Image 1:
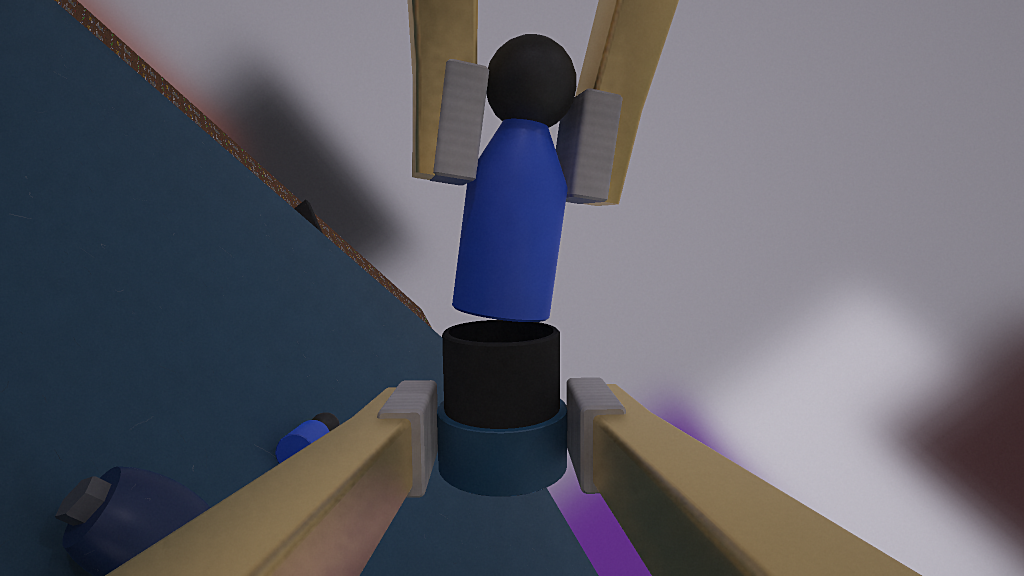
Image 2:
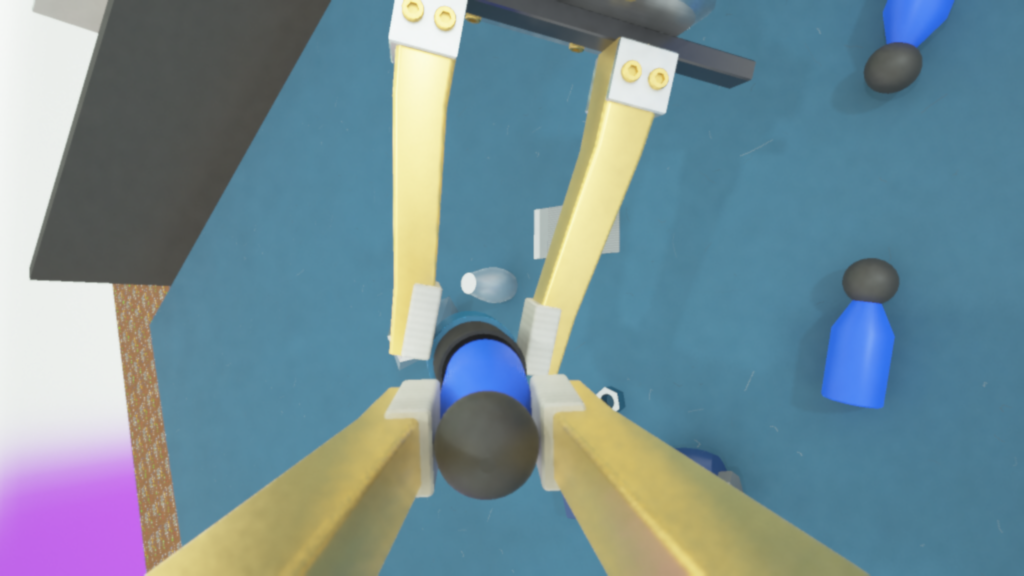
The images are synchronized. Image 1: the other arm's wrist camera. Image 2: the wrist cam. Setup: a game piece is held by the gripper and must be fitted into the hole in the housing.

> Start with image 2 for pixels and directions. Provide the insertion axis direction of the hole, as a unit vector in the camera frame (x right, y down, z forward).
[-0.20, -0.07, 0.98]

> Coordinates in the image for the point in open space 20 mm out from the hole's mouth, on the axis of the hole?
(496, 394)

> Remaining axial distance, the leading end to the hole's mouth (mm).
4 mm

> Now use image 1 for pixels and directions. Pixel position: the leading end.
(500, 312)

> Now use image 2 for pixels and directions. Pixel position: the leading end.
(485, 377)

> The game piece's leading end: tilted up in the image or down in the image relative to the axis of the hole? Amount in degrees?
0°

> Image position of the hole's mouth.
(482, 374)

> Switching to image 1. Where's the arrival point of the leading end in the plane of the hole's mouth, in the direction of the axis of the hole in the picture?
(500, 330)

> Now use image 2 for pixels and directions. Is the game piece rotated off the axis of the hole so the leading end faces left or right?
right

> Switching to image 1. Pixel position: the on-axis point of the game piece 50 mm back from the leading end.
(534, 57)

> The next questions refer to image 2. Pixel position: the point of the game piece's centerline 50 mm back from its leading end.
(487, 455)

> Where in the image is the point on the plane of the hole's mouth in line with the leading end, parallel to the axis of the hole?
(483, 374)

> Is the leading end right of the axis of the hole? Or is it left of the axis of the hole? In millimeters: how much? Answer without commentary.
0 mm

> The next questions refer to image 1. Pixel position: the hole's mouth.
(501, 330)

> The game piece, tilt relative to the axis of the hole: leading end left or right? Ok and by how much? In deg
left, 8°

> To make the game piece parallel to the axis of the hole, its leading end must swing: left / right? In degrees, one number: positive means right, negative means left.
8
